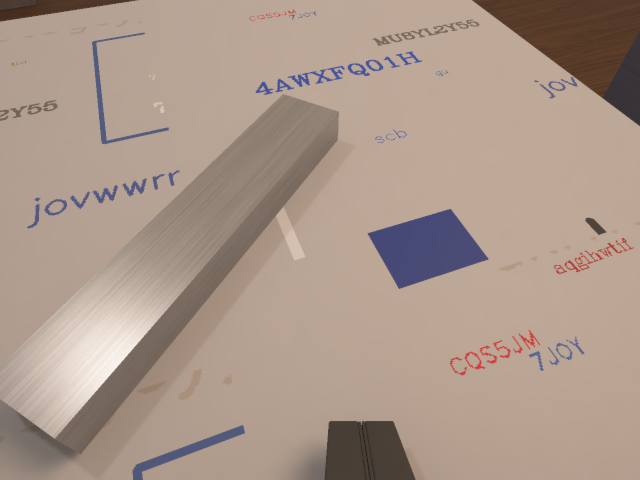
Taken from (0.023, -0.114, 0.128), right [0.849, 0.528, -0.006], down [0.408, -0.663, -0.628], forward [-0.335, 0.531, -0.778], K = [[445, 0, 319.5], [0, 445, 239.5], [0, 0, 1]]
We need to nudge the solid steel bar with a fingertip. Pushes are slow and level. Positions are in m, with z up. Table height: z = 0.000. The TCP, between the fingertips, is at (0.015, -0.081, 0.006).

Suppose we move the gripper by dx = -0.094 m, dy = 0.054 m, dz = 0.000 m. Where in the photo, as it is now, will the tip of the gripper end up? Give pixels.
(217, 183)

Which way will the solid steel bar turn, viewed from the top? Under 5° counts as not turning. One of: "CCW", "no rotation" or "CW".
CCW

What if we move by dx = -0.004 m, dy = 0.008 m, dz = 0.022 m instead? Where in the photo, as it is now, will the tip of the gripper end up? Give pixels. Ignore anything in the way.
(370, 370)
